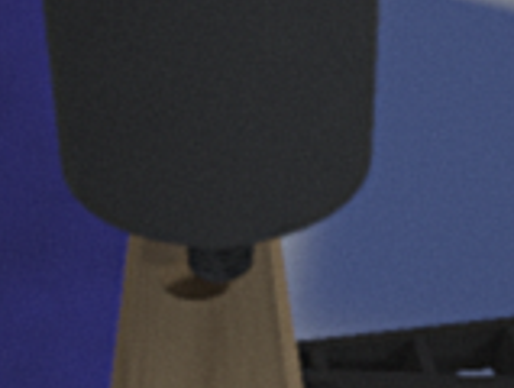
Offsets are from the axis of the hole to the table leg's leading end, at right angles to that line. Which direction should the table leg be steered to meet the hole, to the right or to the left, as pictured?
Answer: It should be steered to the left.
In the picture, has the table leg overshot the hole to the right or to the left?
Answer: It has overshot to the right.
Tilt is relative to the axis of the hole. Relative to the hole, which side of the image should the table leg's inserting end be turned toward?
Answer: Left
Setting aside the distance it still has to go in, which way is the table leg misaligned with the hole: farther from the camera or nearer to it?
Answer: Nearer
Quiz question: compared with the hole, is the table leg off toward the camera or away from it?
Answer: Toward it
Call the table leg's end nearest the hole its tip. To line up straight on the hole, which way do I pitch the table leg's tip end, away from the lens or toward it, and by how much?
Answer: Toward the lens, 5°
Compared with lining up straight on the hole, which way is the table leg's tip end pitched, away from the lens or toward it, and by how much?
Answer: Away from the lens, 5°
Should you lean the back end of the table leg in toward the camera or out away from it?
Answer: away
